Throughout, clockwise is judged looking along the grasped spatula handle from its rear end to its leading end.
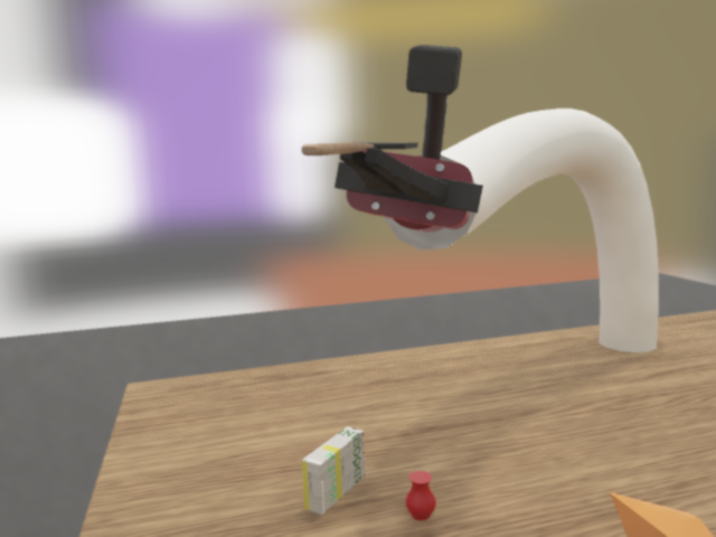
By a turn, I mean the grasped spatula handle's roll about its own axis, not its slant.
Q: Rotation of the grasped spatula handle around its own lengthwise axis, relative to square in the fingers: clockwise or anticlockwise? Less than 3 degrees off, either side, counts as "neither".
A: clockwise
